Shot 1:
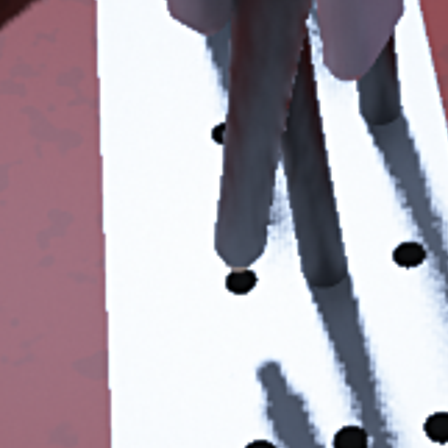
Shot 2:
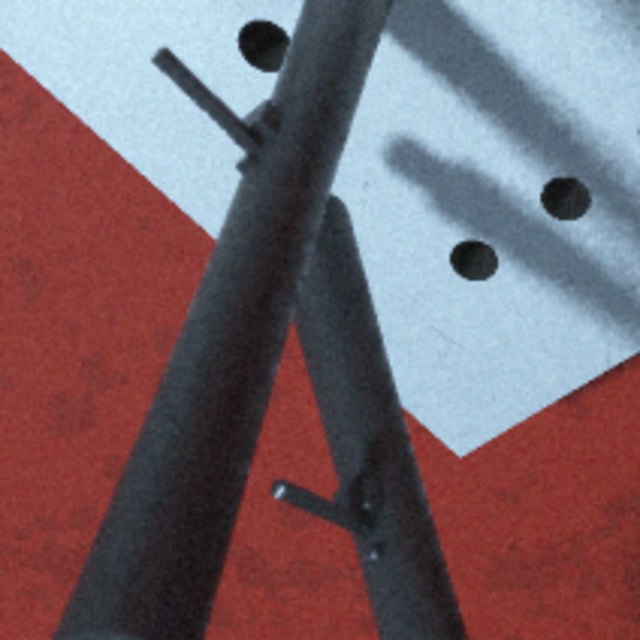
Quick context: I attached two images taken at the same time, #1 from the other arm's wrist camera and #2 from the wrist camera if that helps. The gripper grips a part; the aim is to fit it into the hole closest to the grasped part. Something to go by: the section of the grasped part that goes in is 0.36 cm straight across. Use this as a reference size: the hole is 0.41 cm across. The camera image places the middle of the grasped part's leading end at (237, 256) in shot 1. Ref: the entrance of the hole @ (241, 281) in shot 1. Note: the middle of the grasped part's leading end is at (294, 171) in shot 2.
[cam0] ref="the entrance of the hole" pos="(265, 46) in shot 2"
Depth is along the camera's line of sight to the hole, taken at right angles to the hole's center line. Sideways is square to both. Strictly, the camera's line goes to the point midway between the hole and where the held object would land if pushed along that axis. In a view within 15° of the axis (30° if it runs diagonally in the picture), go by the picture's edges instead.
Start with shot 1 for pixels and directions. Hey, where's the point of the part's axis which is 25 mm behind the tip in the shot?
(248, 175)
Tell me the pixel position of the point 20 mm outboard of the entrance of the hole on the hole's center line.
(211, 177)
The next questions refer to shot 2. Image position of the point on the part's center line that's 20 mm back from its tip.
(351, 378)
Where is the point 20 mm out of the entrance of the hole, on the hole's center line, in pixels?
(205, 195)
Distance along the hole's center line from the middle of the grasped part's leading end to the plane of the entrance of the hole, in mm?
11.8 mm
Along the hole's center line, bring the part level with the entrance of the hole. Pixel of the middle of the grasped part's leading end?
(322, 87)
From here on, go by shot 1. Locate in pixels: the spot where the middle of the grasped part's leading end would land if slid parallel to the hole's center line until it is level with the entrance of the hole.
(253, 313)
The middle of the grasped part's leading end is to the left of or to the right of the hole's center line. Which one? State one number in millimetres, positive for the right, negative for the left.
0.4
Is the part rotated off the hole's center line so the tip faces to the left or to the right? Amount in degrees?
6° left
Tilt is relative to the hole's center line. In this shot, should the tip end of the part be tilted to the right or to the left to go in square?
It should be tilted to the right.
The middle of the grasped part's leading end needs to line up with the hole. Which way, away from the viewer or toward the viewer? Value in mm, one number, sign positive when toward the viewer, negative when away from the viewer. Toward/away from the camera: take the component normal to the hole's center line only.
-4.8
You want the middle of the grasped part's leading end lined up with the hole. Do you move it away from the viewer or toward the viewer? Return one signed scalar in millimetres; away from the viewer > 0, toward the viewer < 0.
4.8
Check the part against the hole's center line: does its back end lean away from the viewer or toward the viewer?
toward
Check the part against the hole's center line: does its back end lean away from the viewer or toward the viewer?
toward
